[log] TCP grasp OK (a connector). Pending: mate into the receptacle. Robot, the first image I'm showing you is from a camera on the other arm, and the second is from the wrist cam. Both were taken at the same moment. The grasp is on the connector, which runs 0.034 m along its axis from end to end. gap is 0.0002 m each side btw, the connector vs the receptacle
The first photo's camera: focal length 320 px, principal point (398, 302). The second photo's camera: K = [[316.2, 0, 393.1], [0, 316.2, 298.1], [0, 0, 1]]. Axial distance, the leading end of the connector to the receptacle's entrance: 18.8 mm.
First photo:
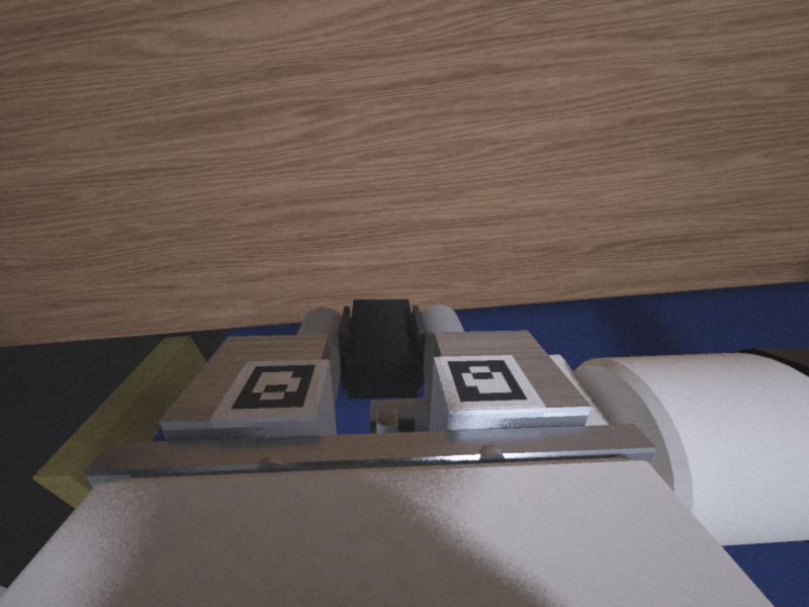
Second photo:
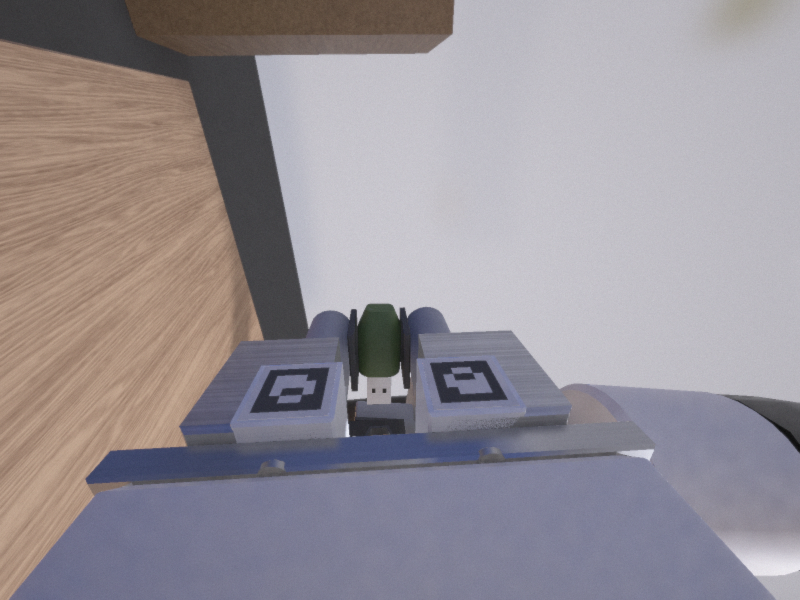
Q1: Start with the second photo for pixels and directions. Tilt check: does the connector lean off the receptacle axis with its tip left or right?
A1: Left
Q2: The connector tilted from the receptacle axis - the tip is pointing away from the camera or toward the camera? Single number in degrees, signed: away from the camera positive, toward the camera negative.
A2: -2
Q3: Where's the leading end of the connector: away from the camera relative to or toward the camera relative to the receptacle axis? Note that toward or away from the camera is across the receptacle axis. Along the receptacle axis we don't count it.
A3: Toward
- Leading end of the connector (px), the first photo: (387, 416)
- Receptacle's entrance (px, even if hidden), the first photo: (382, 378)
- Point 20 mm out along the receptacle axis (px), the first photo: (383, 419)
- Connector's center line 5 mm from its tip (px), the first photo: (386, 426)
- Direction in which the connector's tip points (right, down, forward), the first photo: [0.05, -0.87, -0.50]
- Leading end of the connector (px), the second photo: (378, 397)
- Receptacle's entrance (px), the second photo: (379, 435)
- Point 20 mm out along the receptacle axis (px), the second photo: (378, 392)
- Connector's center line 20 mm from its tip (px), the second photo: (379, 347)
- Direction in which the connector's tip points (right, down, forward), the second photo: [-0.03, 0.94, 0.35]
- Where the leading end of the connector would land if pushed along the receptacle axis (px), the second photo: (379, 438)
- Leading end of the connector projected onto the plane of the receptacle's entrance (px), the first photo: (386, 378)
